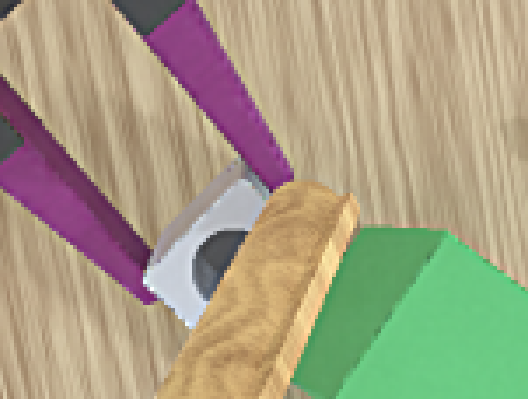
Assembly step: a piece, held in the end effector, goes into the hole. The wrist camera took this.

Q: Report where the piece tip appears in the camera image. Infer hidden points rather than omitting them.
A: [305, 219]
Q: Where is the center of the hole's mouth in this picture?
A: [233, 270]
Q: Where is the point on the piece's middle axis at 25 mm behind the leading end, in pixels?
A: [269, 290]
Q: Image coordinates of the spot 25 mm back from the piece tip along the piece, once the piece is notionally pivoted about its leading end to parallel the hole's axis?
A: [309, 254]
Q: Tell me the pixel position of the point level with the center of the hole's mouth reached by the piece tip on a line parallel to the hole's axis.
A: [304, 215]
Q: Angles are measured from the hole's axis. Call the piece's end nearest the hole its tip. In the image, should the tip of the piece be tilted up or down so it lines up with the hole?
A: down
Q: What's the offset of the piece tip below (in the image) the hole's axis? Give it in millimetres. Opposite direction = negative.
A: -9
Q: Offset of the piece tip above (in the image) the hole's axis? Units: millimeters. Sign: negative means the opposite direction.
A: 9
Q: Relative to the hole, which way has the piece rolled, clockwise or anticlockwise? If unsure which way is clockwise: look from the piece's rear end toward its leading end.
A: clockwise
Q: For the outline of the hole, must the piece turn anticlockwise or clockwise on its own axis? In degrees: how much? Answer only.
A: 20° anticlockwise
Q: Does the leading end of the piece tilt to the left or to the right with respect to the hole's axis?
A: right
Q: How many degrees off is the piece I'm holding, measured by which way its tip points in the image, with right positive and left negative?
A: 12°
